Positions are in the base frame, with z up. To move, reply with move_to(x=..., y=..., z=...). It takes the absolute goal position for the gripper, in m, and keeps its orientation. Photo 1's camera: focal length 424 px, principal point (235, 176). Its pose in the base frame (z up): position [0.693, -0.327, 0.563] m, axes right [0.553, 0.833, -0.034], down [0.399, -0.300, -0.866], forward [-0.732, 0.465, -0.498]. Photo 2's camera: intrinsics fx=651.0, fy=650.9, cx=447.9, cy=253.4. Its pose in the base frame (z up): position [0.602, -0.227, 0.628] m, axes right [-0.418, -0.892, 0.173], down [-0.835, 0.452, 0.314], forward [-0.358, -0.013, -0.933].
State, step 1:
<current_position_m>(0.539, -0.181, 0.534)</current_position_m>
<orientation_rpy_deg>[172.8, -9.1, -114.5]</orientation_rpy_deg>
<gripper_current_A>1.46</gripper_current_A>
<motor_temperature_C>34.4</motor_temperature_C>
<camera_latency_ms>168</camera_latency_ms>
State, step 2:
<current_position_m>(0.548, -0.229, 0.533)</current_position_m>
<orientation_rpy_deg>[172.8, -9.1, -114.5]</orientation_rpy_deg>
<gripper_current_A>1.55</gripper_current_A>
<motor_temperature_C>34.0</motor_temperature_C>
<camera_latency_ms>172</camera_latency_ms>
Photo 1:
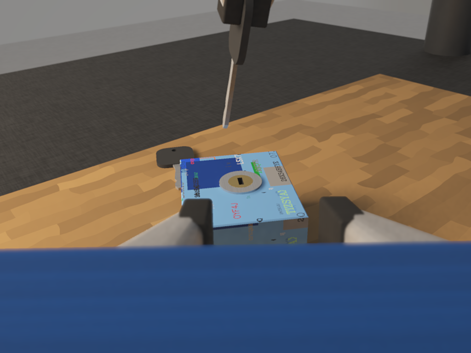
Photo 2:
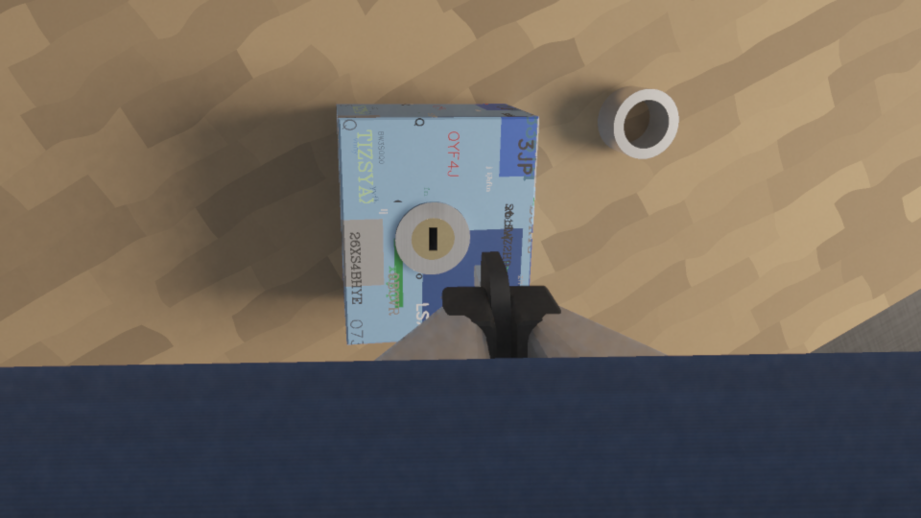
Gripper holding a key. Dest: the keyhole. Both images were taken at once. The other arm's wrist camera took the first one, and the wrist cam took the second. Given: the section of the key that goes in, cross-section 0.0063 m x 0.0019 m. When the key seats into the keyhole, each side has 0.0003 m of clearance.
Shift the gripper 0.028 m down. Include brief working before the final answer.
Now at (0.548, -0.229, 0.533)
Move by (0.000, 0.000, -0.028)
x: 0.548 + 0.000 = 0.548
y: -0.229 + 0.000 = -0.229
z: 0.533 - 0.028 = 0.505
=> move_to(x=0.548, y=-0.229, z=0.505)
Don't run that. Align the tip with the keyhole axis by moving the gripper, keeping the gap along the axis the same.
move_to(x=0.551, y=-0.223, z=0.533)
